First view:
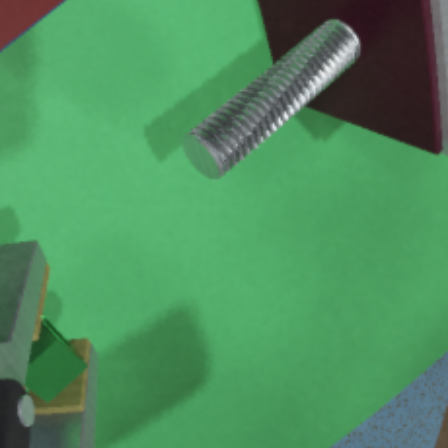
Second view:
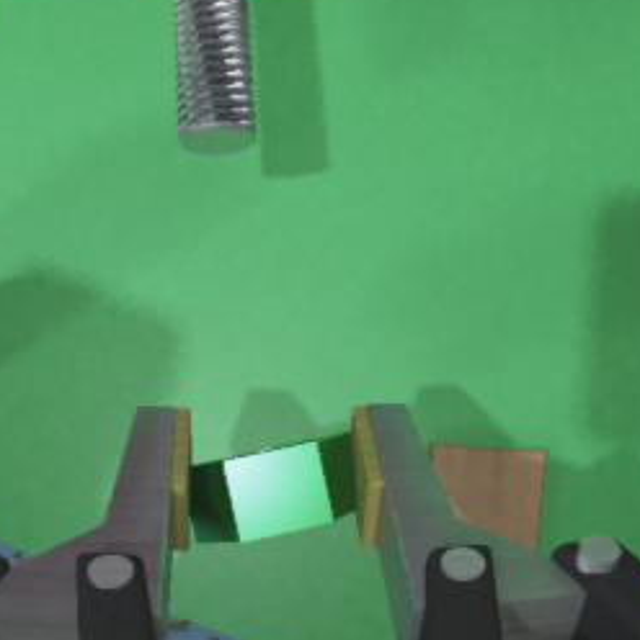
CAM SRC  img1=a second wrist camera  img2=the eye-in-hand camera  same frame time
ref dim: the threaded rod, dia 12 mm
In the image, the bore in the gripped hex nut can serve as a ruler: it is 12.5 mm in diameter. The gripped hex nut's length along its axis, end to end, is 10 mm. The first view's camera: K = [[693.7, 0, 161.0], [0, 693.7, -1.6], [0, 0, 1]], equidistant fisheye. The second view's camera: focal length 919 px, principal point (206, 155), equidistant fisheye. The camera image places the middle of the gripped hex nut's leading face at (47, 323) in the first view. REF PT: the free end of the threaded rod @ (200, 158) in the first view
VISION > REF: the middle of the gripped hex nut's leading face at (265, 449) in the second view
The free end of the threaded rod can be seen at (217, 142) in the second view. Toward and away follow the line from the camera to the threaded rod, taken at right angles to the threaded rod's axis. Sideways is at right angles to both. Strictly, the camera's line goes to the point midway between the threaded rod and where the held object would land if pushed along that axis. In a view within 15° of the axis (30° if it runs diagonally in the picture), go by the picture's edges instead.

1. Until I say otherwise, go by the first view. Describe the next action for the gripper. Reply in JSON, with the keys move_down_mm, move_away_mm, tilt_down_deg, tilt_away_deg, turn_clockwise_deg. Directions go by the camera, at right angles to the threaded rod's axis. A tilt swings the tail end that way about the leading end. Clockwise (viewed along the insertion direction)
{"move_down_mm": -6.9, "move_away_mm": 0.7, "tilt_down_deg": -5, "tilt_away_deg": -9, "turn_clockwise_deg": 0}
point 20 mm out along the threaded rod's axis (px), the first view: (126, 216)
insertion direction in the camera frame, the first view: [0.74, -0.48, 0.48]
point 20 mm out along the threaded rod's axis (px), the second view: (223, 274)
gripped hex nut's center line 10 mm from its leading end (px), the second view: (281, 524)
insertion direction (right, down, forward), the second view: [-0.04, -0.93, 0.36]
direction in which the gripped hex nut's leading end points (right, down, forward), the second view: [-0.20, -0.93, 0.32]
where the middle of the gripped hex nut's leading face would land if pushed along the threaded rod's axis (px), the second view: (248, 127)
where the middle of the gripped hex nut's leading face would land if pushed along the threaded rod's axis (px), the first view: (222, 183)
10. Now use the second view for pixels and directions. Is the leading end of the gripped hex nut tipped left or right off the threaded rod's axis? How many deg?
left, 10°
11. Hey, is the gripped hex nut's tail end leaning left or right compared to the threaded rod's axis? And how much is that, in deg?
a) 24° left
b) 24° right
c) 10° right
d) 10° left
c
